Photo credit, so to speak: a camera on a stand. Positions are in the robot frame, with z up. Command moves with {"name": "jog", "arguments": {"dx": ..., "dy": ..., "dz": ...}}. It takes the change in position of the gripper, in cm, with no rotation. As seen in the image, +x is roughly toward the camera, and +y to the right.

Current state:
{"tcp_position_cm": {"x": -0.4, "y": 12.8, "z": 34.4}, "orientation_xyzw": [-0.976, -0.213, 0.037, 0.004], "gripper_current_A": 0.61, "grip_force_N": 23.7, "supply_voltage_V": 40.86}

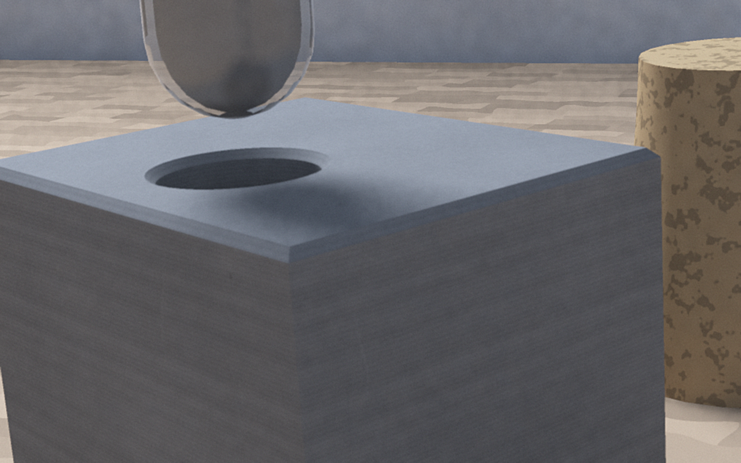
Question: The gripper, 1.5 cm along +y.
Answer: {"name": "jog", "arguments": {"dx": 0.0, "dy": 1.5, "dz": 0.0}}

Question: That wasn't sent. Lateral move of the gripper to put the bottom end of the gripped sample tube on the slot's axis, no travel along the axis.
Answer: {"name": "jog", "arguments": {"dx": -0.5, "dy": -0.1, "dz": 0.0}}
